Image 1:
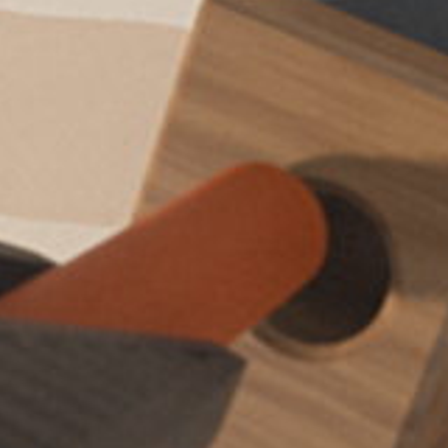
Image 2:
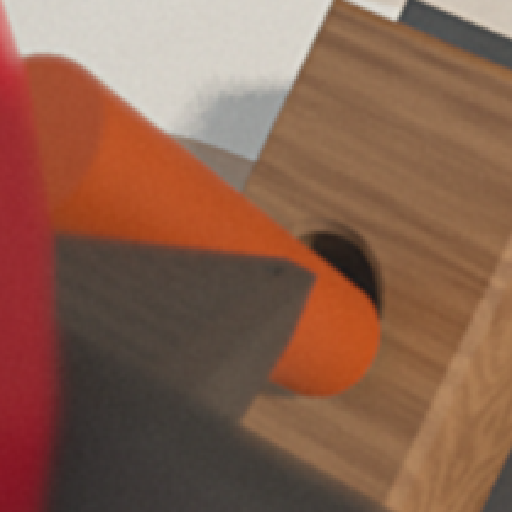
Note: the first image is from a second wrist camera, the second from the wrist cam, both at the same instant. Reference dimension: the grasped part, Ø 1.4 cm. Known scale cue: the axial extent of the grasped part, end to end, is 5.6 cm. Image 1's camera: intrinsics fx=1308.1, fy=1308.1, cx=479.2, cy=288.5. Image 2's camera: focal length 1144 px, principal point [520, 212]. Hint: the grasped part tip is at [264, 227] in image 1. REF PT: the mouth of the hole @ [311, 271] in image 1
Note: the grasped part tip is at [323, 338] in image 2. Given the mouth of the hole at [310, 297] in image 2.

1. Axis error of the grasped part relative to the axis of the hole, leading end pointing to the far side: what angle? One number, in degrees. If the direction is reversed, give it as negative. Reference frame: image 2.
3

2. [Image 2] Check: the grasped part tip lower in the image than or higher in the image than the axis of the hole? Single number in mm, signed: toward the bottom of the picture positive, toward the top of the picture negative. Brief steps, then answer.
Leading end at [323, 338], hole at [310, 297]
Gap along the axis ≈ 2.8 mm
Pushed straight in, it lands at [334, 339]
Its miss has a component of 38.5 px toward the bottom of the picture
Scale that way ≈ 8.41 px/mm
Offset = 38.5 / 8.41 = 4.6 mm
Final answer: 4.6

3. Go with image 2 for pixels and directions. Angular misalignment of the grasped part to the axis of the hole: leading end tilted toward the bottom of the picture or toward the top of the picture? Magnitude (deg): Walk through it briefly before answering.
Leading end at [323, 338]
50 mm back along its center line: [70, 172]
If it were straight, that would be at [4, 304]
The difference has a component of 139.8 px toward the top of the picture
At about 13.1 px/mm, that's 139.8 / 13.1 = 10.7 mm
Its tail end leans asin(10.7 / 50) = 12° that way, so its leading end points toward the bottom of the picture
Final answer: Down, 12°

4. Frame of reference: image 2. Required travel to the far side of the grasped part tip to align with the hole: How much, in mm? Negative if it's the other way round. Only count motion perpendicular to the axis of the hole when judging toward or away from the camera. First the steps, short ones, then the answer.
Image 2: leading end at [323, 338], hole at [310, 297]
Image 1: leading end at [264, 227], hole at [311, 271]
Let g be the gap along the axis, d the offset away from image 2's camera, and s the offset downward in image 2
s ≈ 4.6 mm
In image 2 it looks -2.4 mm out along the axis: 0.5 g + 0.87 d - 0.03 s = -2.4
In image 1 it looks 2.9 mm out along the axis: 0.4 g - 0.84 d - 0.38 s = 2.9
Solving: g = 2.8 mm, d = -4.2 mm
Final answer: 4.2
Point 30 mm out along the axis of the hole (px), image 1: [175, 323]
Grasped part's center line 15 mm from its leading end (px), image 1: [190, 278]
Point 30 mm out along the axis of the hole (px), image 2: [155, 270]
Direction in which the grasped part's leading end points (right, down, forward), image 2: [0.24, 0.36, 0.90]
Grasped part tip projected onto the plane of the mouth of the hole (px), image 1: [275, 224]
